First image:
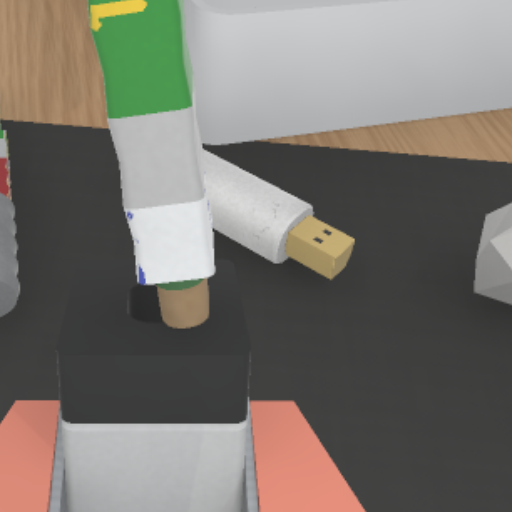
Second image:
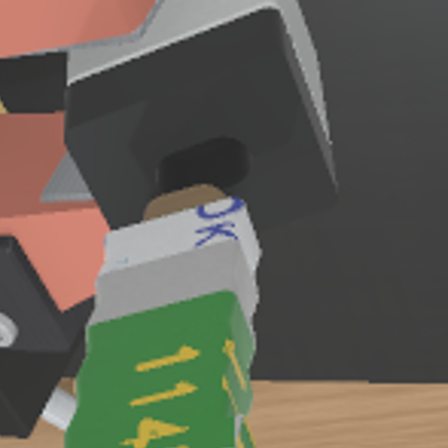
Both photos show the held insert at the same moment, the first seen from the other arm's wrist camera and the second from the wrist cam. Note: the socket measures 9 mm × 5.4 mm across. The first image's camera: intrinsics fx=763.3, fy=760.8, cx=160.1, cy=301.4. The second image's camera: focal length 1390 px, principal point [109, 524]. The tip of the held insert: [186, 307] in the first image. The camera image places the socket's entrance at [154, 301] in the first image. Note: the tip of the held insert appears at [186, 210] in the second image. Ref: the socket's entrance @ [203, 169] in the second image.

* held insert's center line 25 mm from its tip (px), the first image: [144, 40]
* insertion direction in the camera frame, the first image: [0.00, 0.89, 0.45]
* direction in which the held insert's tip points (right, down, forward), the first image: [0.15, 0.87, 0.48]
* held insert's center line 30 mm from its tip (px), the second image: [161, 410]
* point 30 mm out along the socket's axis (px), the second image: [215, 404]
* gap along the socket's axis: 0.8 mm
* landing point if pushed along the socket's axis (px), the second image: [186, 205]
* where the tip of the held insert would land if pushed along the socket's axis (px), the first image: [186, 314]
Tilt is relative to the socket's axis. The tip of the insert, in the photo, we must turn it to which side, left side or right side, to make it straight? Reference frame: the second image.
left
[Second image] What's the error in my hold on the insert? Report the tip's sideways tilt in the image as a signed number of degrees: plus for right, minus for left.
5°
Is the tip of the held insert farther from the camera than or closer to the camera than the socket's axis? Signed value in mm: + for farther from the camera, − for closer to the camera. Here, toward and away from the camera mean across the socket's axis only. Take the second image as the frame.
3.8
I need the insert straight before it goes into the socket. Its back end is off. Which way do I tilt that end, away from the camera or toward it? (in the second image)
Away from the camera.
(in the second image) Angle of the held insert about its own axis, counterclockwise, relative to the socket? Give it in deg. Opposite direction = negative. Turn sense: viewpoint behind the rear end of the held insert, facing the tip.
-2
